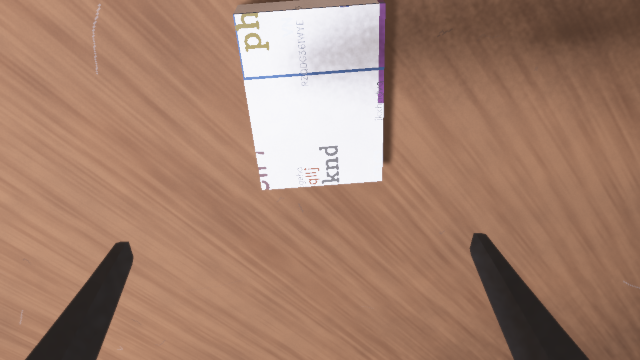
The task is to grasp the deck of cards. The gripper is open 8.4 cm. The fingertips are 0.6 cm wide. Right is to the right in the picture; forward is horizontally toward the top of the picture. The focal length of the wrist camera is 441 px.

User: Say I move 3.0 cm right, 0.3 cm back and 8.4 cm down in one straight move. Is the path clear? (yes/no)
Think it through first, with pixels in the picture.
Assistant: Path of the gripper's tip: (303, 244) to (373, 108)
Height above the table: 11.8 cm to 3.4 cm
Nothing is in the way.
Answer: yes

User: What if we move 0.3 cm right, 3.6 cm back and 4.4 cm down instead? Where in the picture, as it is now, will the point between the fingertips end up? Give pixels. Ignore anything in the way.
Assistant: (311, 237)

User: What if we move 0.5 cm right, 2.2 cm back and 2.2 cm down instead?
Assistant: (319, 248)

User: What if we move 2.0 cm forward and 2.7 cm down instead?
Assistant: (301, 121)

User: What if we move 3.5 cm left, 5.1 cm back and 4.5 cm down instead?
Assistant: (217, 267)
